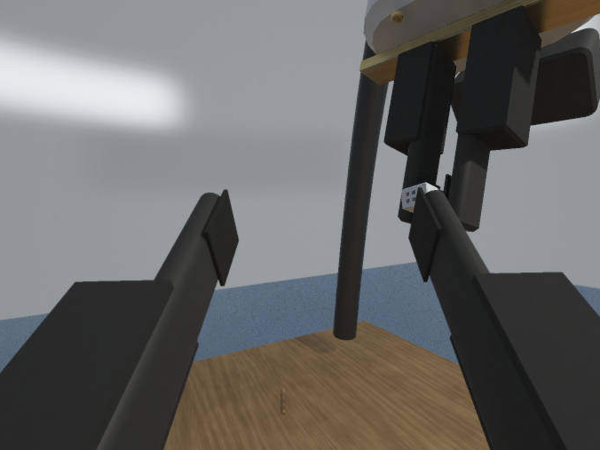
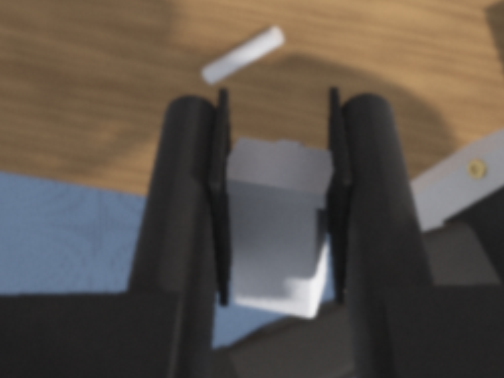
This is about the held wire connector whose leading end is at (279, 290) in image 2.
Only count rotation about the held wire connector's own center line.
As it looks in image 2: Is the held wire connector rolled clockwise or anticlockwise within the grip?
Clockwise
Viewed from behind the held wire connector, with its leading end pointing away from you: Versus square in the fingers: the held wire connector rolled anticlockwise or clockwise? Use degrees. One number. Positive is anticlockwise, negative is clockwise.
-15
